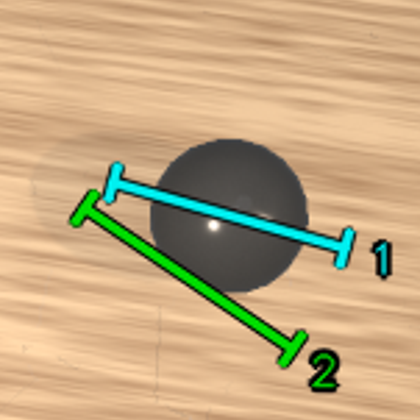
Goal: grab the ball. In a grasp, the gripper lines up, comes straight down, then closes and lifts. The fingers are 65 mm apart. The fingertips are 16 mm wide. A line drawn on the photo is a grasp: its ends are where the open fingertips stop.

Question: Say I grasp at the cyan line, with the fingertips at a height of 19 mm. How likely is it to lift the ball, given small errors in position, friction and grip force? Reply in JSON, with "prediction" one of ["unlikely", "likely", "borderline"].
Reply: {"prediction": "likely"}
